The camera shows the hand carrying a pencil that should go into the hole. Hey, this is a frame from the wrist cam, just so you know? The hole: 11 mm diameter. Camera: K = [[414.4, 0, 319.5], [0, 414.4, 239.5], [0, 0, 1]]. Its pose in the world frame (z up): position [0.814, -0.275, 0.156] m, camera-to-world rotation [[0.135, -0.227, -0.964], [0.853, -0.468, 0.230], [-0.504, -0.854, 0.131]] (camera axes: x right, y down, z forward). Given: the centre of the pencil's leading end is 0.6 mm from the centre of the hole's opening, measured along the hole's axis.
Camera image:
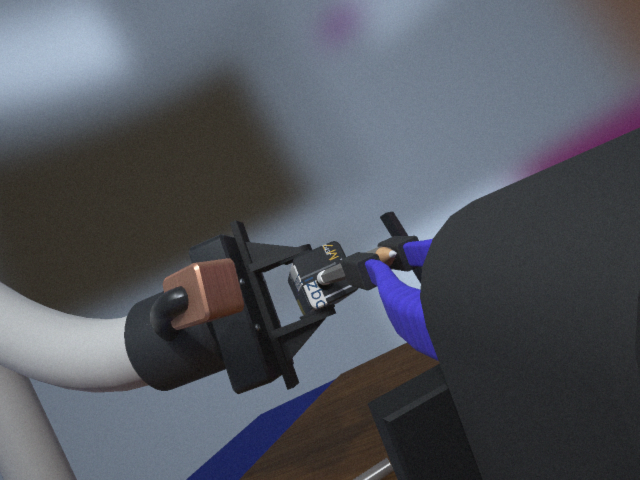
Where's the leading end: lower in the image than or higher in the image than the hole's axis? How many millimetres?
2.8 mm higher
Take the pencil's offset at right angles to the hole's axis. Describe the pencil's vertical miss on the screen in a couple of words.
Too far up
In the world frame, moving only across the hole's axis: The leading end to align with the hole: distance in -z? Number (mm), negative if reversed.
2.9
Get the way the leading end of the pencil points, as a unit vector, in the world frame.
[-1.00, -0.03, 0.09]
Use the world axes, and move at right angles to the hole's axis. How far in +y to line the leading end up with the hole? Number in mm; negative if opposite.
-0.5
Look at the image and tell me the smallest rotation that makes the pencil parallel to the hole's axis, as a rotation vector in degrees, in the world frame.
[0, -7, -2]
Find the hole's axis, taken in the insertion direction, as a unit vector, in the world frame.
[-1.00, 0.00, -0.03]
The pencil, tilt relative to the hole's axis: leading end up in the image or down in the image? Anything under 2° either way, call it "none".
Up
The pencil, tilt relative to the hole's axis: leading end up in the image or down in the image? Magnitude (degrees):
5.2° up
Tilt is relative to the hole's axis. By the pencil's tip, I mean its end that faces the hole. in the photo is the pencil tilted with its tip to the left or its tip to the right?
left
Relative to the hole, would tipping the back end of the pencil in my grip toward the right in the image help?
No
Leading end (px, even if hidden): (323,278)
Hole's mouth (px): (325,282)
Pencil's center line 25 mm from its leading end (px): (331,275)
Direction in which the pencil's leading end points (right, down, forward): [-0.20, 0.16, 0.97]
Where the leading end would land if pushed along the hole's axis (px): (323,278)
